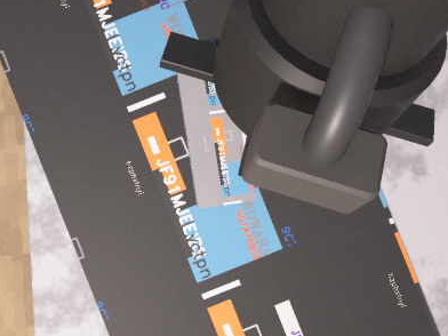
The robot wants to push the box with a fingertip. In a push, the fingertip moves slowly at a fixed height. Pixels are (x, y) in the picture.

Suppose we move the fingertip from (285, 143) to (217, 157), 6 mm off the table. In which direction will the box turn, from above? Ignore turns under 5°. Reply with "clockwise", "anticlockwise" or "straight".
clockwise
